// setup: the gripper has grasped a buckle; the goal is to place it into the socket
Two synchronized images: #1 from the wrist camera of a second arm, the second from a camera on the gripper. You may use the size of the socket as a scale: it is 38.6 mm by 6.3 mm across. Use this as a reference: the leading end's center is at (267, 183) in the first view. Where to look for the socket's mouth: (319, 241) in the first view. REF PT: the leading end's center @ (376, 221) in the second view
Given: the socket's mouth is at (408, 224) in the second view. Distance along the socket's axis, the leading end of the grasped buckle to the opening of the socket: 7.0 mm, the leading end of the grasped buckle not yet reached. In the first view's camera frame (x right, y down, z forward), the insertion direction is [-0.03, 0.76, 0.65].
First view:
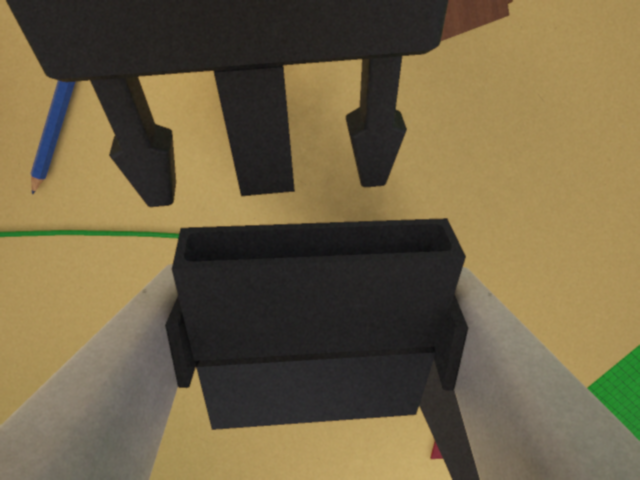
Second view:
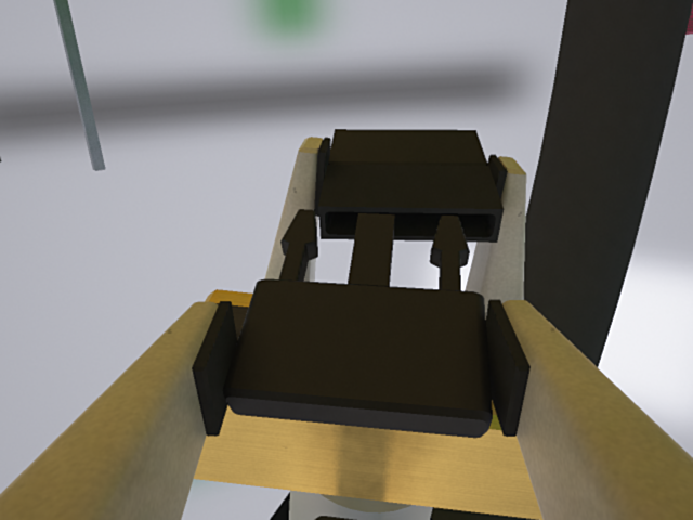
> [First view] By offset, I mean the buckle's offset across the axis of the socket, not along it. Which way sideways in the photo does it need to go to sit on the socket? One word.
right
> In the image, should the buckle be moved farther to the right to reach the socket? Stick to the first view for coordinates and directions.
Yes
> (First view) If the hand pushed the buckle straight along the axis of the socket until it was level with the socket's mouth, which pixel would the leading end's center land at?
(269, 221)
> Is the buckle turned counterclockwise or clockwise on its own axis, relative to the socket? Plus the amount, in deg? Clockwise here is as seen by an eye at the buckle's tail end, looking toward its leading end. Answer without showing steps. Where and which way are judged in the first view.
counterclockwise, 0.9 degrees
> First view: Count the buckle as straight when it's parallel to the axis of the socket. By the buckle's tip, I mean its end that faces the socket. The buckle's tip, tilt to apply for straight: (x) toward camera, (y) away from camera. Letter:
x
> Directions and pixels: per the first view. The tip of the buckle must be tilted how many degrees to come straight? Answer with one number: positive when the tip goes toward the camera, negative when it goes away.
+10.8°
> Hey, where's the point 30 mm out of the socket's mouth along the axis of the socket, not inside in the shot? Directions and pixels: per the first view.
(327, 24)
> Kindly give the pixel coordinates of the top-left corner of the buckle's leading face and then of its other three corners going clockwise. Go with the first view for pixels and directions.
(150, 180), (380, 160), (387, 185), (146, 207)
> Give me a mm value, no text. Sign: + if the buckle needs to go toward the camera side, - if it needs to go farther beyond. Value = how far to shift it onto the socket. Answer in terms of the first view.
5
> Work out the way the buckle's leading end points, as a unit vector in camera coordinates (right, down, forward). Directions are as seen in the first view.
[0.02, 0.62, 0.78]
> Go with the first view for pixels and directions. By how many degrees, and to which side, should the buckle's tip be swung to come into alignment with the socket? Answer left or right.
3.3 degrees, left
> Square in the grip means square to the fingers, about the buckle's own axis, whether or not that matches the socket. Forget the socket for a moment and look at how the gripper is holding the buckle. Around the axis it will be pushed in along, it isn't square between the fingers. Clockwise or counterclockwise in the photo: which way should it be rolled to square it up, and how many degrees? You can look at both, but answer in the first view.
clockwise, 1.9 degrees
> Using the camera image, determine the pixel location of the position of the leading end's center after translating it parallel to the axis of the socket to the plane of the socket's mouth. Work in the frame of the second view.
(377, 204)
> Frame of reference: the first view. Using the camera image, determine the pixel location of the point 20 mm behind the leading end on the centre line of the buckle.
(247, 52)
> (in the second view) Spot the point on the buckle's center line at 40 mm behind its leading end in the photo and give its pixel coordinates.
(355, 394)
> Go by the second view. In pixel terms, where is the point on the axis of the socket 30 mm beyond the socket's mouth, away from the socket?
(414, 315)
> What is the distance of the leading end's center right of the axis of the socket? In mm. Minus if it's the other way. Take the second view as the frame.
-7
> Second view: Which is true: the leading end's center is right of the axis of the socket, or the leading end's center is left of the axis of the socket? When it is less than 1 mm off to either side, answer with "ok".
left
